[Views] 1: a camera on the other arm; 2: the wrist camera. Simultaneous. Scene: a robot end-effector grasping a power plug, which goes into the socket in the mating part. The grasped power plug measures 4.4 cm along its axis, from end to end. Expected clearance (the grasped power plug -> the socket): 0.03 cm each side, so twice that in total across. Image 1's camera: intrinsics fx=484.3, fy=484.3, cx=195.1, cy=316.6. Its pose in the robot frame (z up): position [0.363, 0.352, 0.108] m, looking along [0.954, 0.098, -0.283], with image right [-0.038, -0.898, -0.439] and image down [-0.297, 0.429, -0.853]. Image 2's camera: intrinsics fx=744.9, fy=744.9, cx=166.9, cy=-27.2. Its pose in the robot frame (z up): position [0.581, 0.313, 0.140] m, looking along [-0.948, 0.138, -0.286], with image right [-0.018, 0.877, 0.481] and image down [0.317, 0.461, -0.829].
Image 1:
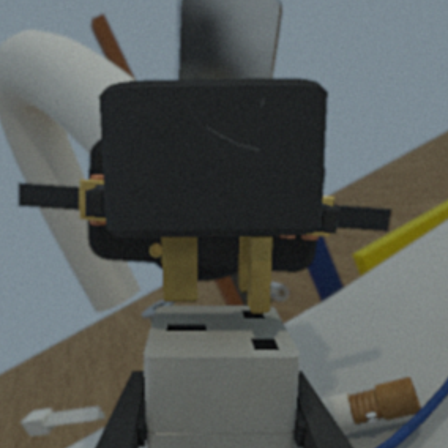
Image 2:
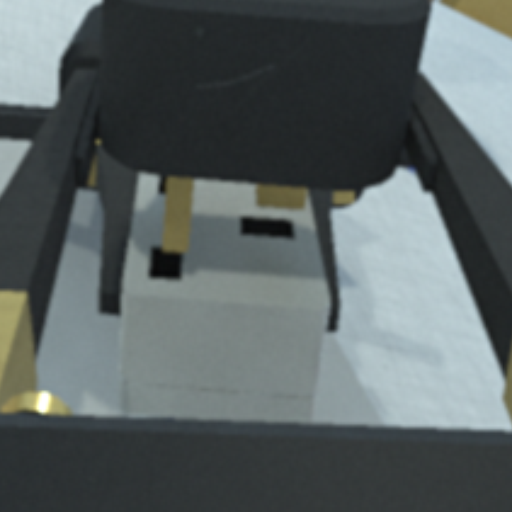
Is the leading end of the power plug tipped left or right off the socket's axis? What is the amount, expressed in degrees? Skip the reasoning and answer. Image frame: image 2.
Left, 1.1 degrees
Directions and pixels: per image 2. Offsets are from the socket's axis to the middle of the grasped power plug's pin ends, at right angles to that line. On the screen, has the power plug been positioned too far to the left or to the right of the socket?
It has been positioned too far to the right.
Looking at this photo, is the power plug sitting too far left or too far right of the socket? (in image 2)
It's sitting too far right.
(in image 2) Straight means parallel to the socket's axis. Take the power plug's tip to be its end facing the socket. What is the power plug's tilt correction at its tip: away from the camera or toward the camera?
The tip needs 3.4° toward the camera.
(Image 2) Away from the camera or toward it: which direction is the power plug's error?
Toward the camera.
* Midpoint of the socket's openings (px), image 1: (218, 327)
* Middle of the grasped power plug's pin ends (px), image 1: (212, 300)
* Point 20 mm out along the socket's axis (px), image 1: (219, 243)
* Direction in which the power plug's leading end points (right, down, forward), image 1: [0.01, 0.97, 0.24]
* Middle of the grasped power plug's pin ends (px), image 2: (234, 198)
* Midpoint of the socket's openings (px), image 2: (223, 223)
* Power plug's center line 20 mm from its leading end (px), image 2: (246, 97)
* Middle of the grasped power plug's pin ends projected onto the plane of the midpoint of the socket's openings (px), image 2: (232, 230)
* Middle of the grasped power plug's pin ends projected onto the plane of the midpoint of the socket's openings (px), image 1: (212, 325)
